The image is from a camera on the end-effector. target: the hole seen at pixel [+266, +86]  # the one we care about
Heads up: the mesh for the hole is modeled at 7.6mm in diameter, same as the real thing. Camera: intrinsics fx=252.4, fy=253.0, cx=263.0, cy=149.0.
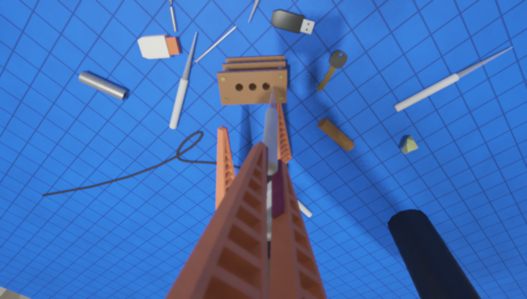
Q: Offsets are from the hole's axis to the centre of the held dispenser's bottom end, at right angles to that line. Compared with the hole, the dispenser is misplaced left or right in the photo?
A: Right
